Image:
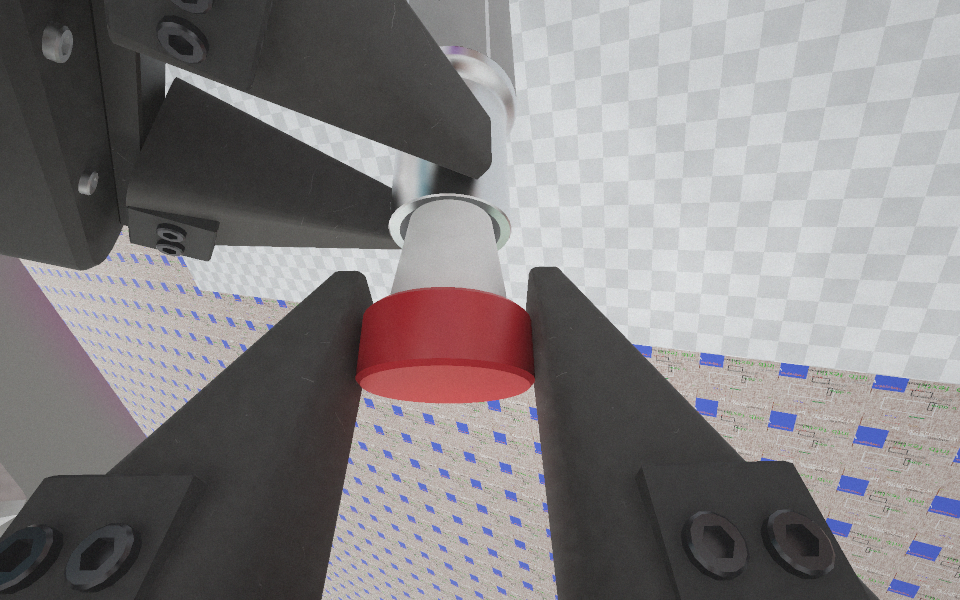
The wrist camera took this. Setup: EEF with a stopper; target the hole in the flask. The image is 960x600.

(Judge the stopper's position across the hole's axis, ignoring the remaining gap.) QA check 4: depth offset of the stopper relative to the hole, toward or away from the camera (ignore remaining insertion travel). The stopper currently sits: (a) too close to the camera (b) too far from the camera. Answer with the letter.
a
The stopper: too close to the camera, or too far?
Too close
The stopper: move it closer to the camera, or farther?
Farther
